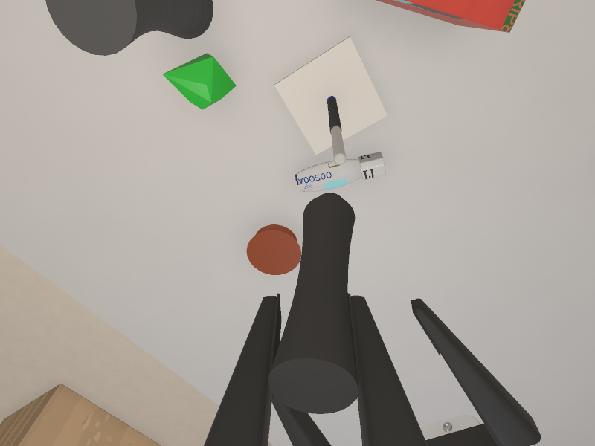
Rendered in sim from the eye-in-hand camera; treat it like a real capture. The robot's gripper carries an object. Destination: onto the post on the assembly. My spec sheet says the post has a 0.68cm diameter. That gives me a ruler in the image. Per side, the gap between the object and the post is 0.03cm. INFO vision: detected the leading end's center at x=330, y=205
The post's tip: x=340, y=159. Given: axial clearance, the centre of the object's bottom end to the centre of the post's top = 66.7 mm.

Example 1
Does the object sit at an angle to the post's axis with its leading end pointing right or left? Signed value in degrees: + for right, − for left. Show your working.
Leading end at x=330, y=205
50 mm back along its center line: x=321, y=296
If it were straight, that would be at x=335, y=292
The difference has a component of 14.4 px left
At about 3.69 px/mm, that's 14.4 / 3.69 = 3.9 mm
Its rear end leans asin(3.9 / 50) = 4° that way, so its leading end points right
Answer: 4
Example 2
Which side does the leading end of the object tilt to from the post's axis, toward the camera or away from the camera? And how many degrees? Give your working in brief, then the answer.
If it were straight, the object would be seen about 28° from end-on
It's seen about 30° from end-on
Its rear end leans 30 - 28 = 2° away from the camera, so its leading end points toward the camera
Answer: 2 degrees toward
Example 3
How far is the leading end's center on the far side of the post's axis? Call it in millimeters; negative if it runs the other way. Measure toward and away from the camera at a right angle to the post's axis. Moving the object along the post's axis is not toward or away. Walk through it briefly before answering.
Leading end at x=330, y=205, post at x=340, y=159
Gap along the axis ≈ 66.7 mm
Pushed straight on, it lands at x=326, y=148
Its miss has a component of 13.0 px toward the camera
Scale that way ≈ 1.74 px/mm
Offset = 13.0 / 1.74 = 7.5 mm
Answer: -7.5
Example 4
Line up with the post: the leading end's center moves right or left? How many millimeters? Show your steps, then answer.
Leading end at x=330, y=205, post at x=340, y=159
Gap along the axis ≈ 66.7 mm
Pushed straight on, it lands at x=326, y=148
Its miss has a component of 12.3 px left
Scale that way ≈ 1.84 px/mm
Offset = 12.3 / 1.84 = 6.7 mm
Answer: 6.7 mm right
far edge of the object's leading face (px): x=331, y=218
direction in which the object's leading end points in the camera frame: [0.12, -0.53, 0.84]
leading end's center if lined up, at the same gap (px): x=348, y=220
